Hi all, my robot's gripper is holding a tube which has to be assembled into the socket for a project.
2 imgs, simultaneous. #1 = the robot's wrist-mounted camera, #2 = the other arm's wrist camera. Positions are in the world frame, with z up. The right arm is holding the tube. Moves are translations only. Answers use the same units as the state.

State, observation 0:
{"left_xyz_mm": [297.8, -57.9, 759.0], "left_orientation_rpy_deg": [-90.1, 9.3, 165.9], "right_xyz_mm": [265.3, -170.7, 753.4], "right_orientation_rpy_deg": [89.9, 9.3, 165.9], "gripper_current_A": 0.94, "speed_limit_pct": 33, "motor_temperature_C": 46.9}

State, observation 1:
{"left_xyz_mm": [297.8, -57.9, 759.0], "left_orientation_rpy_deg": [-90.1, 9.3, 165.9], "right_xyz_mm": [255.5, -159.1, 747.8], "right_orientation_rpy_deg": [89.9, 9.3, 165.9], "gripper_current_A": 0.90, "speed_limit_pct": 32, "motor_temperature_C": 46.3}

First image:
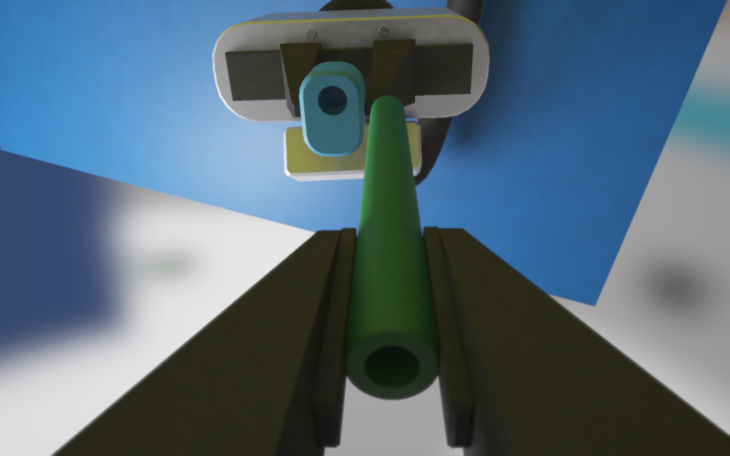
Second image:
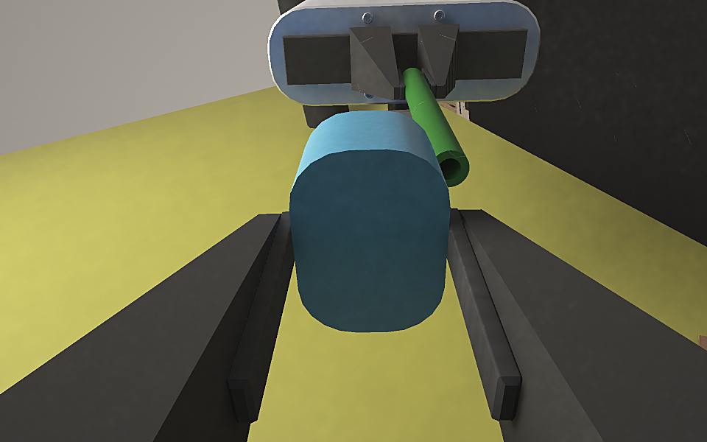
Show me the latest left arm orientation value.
[-90.1, 9.3, 165.9]
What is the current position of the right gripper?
[255.5, -159.1, 747.8]
